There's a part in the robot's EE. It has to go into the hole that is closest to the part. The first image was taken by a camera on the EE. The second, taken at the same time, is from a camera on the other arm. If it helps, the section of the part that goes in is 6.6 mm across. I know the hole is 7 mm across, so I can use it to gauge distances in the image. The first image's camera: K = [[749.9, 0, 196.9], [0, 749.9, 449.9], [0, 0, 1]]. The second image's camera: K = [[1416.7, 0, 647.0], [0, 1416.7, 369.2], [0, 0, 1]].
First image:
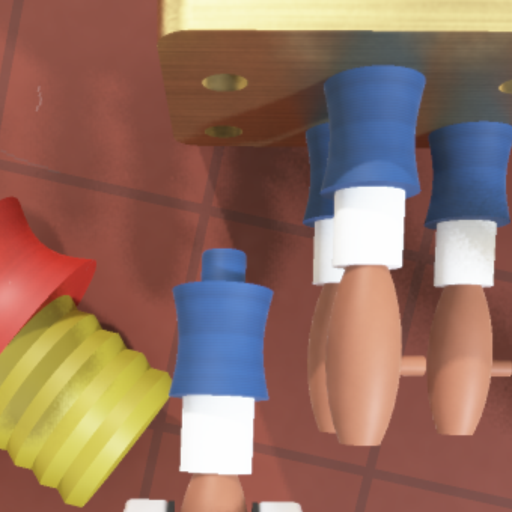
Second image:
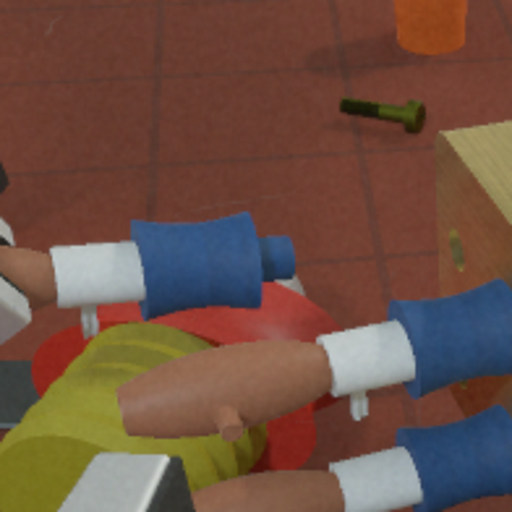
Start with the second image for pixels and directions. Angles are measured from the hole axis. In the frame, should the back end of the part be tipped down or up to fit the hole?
down
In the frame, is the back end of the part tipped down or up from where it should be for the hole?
up
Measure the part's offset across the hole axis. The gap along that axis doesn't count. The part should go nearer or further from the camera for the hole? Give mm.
Further, 2.8 mm.
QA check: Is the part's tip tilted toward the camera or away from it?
The tip is tilted 2° away from the camera.
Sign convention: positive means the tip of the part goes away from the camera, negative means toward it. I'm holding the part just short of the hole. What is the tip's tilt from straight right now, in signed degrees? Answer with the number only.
2
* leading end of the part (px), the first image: (224, 253)
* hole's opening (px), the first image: (225, 82)
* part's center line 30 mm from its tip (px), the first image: (216, 454)
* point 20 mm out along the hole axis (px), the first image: (222, 218)
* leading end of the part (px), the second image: (290, 257)
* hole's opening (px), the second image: (456, 249)
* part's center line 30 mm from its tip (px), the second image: (74, 276)
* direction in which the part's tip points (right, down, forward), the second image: [0.90, -0.12, 0.42]
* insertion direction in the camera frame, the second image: [0.90, -0.22, 0.38]
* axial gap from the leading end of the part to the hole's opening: 26.0 mm
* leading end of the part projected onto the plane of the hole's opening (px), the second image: (456, 226)
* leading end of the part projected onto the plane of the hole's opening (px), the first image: (227, 71)
